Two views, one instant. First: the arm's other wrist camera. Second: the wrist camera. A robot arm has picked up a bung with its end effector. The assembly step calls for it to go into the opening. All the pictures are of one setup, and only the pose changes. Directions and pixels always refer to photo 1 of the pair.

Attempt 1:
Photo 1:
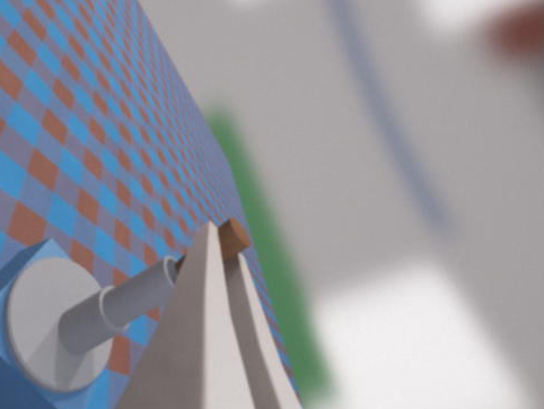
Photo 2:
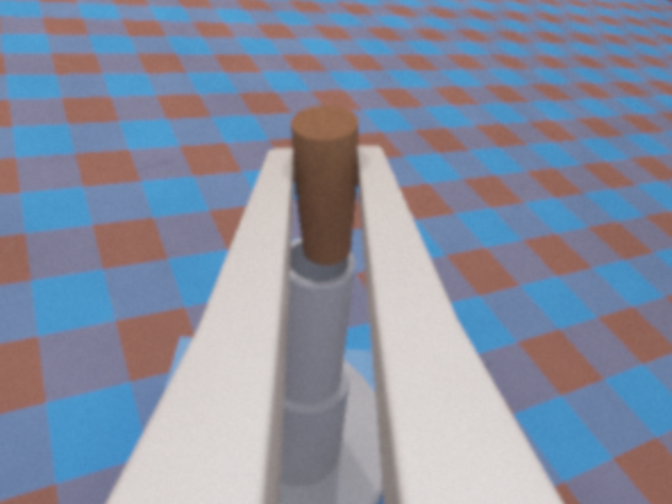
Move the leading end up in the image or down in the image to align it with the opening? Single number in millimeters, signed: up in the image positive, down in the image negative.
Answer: 1.2

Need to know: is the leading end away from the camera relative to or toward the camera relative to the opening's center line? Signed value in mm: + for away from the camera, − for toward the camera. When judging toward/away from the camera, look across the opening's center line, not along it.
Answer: 1.4
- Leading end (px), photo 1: (183, 272)
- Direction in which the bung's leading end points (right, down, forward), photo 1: [-0.78, 0.60, 0.16]

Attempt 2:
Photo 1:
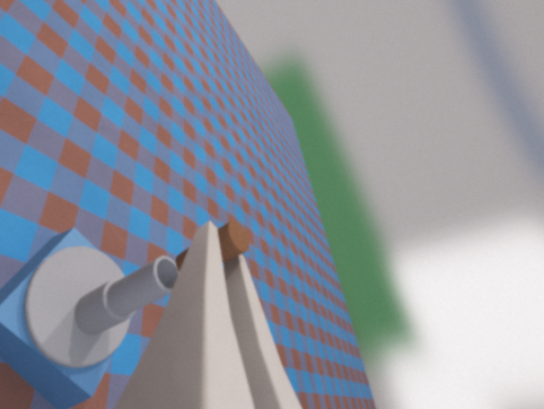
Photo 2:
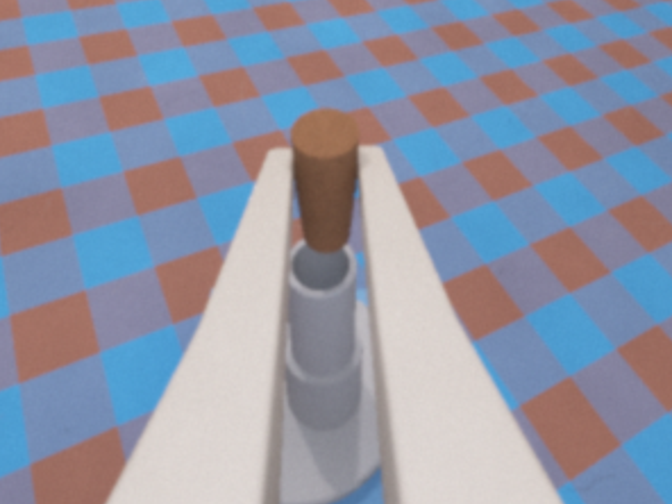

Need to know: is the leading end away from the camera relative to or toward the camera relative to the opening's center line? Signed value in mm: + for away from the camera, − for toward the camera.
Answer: 2.7
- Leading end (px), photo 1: (184, 265)
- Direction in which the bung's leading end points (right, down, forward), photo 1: [-0.77, 0.51, 0.38]

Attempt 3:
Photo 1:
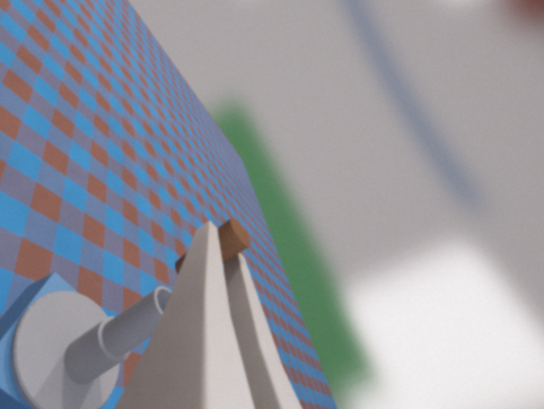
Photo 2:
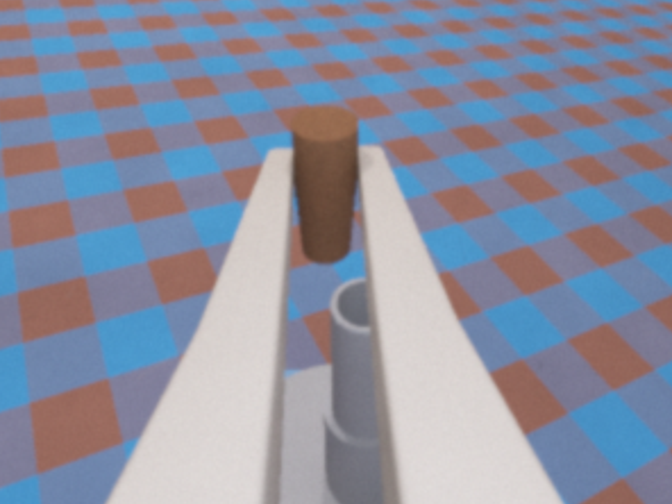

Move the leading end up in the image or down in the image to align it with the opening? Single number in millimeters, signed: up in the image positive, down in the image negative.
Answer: -7.4

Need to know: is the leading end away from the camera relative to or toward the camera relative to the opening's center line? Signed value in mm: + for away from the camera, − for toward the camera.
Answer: -5.1
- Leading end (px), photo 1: (183, 271)
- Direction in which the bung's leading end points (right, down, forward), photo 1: [-0.79, 0.59, 0.18]

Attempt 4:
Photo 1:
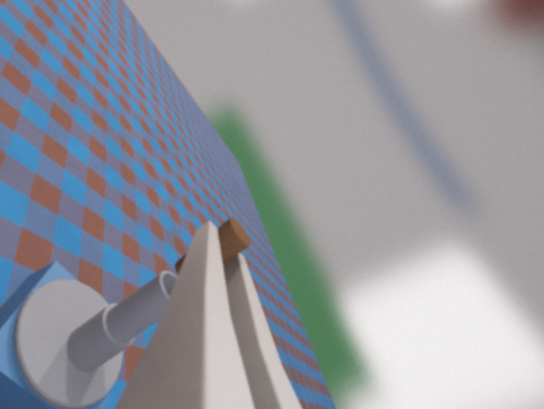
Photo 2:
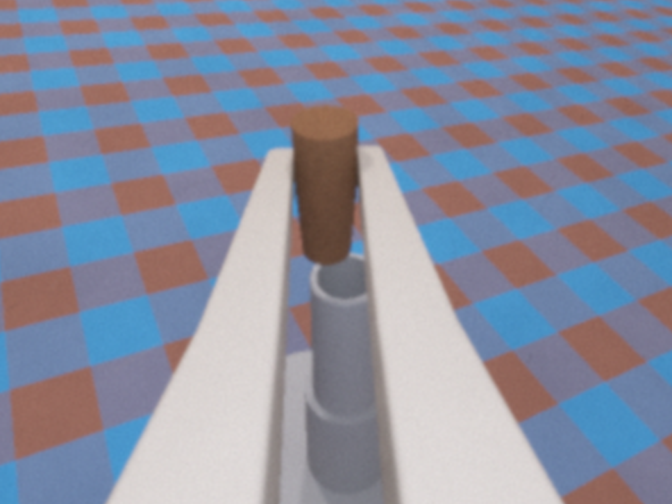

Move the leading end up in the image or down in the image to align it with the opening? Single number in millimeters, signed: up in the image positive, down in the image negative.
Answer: -2.6

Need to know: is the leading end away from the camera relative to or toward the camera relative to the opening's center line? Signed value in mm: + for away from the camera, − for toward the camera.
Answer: -4.0
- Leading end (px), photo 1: (183, 272)
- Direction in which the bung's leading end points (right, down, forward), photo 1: [-0.78, 0.60, 0.16]

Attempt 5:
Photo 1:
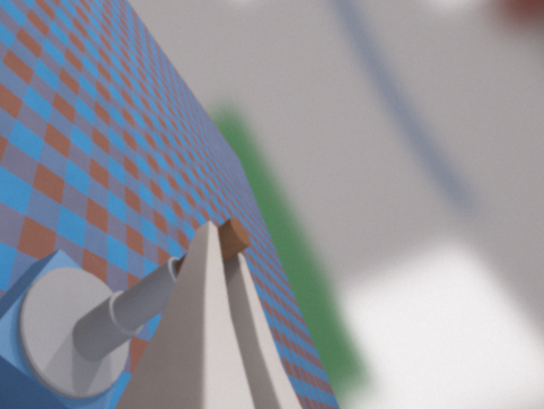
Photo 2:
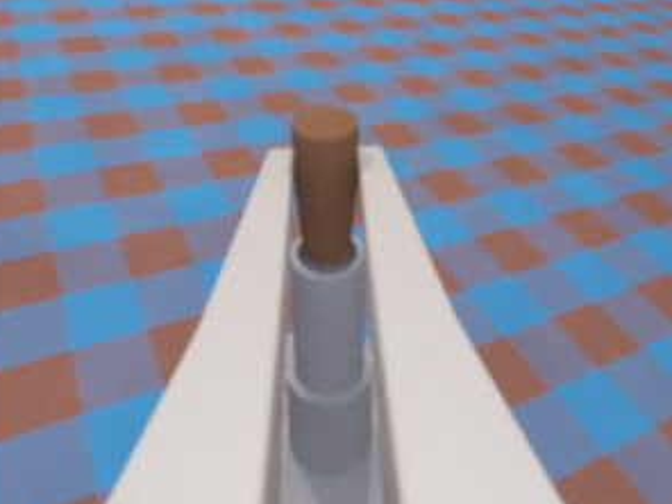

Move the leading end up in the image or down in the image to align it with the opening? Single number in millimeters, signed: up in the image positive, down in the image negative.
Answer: 0.0

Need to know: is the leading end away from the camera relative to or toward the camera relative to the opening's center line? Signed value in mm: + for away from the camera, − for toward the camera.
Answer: 0.0
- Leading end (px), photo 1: (183, 272)
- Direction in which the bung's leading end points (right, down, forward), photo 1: [-0.78, 0.60, 0.16]
